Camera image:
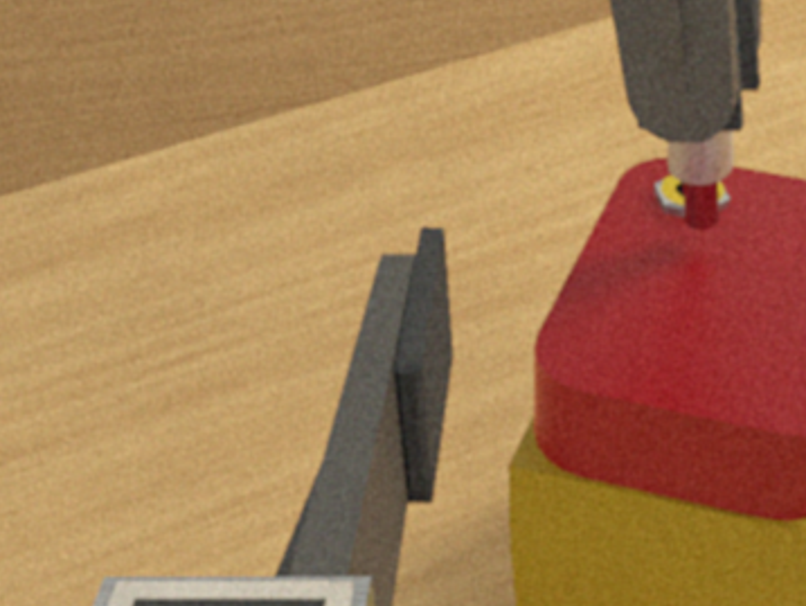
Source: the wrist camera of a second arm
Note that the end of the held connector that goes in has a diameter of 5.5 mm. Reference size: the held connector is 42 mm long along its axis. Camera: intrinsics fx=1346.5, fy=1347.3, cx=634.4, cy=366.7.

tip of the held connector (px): (701, 223)
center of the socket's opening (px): (692, 189)
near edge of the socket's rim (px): (691, 198)
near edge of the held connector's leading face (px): (701, 230)
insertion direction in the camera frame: [-0.05, 0.76, 0.64]
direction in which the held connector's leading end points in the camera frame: [0.05, 0.72, 0.69]
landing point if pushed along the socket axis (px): (700, 232)
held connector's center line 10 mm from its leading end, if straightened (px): (706, 168)
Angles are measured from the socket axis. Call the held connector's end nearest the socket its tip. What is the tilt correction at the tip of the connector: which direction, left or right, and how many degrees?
Left, 5°
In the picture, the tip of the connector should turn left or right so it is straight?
left
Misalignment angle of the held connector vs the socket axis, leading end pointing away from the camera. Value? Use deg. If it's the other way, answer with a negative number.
4
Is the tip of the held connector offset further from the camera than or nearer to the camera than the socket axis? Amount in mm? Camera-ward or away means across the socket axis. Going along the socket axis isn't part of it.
12 mm nearer
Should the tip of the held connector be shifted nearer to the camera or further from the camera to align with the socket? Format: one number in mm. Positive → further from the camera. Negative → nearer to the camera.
12
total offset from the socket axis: 13 mm
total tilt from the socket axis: 7°
